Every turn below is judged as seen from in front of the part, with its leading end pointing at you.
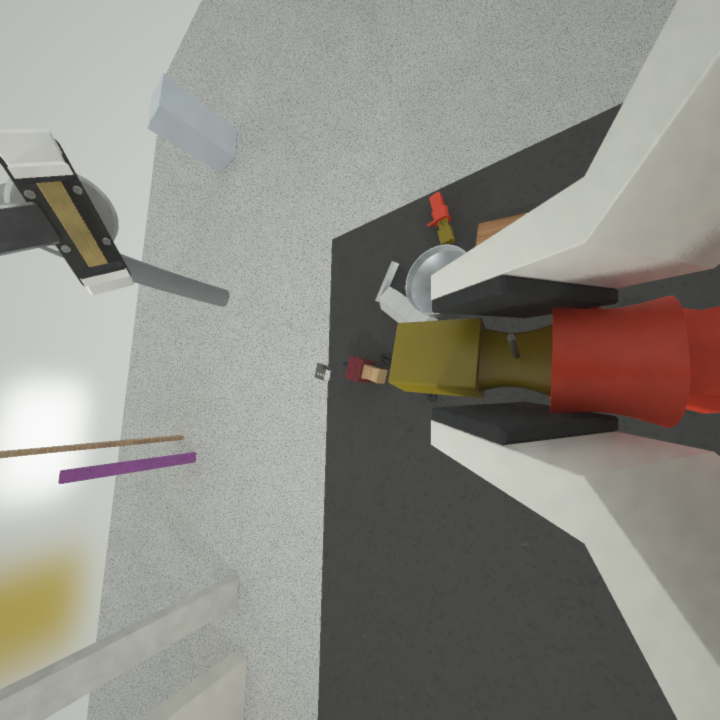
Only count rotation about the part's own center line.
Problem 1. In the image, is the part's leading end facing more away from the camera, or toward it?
away

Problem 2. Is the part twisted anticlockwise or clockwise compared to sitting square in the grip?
anticlockwise
